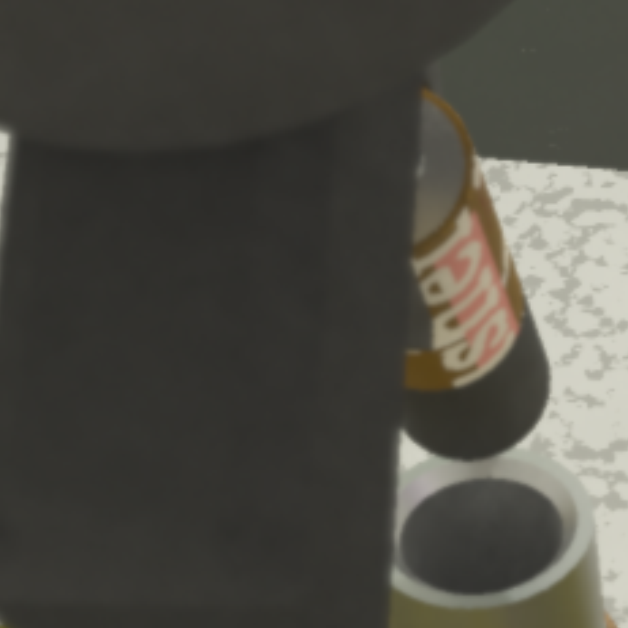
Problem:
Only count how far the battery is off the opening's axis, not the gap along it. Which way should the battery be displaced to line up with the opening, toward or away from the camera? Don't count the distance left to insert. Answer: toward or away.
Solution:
toward

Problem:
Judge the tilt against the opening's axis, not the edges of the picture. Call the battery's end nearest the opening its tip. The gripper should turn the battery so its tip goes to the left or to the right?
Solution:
So the tip goes to the left.

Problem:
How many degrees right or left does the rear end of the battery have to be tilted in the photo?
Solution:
6° right.

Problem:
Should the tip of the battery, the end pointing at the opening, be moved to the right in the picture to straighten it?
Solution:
No

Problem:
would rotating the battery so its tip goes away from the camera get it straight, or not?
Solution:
no

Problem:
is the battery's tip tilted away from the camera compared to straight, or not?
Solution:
yes

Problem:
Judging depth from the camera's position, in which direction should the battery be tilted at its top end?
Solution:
Away from the camera's position

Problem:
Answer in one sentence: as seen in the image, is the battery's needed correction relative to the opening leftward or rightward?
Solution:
Its needed correction is leftward.
